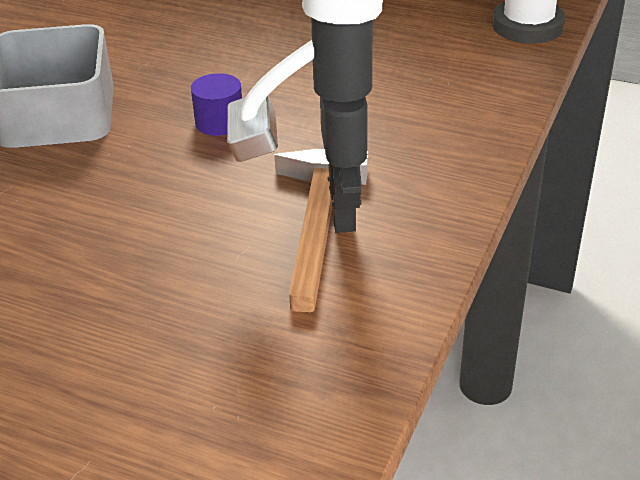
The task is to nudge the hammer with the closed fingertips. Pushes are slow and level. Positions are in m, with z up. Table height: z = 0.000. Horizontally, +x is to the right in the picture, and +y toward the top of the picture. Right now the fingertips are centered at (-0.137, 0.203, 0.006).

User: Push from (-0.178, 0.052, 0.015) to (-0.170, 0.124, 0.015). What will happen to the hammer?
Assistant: It slides along with almost no turn.
